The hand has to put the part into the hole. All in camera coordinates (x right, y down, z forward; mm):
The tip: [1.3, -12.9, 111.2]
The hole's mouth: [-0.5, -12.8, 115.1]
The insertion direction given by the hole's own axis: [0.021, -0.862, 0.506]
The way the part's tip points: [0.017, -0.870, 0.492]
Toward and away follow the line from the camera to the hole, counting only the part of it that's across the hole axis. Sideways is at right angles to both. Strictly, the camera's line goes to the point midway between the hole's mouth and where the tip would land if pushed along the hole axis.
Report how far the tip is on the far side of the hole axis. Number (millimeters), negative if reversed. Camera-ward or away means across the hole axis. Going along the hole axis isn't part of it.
-3.4
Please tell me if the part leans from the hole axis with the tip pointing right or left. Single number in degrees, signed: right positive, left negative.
-0.3
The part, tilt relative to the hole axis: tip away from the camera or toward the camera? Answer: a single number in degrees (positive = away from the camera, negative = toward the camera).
-0.9
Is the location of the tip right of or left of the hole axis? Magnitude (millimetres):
1.8 mm right
